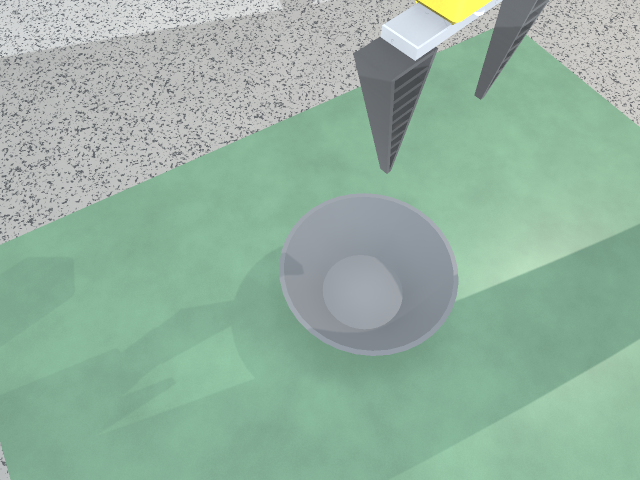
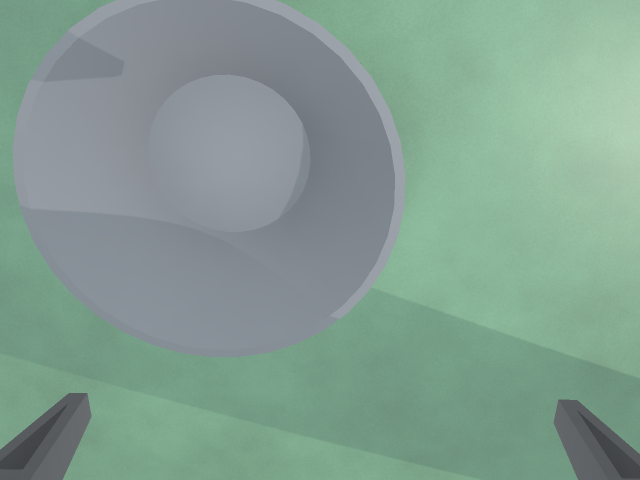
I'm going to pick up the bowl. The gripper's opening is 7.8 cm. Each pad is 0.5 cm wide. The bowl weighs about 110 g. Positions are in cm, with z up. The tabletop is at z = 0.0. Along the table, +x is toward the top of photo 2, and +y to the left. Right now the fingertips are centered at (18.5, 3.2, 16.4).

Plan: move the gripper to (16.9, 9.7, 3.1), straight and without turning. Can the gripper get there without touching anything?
No
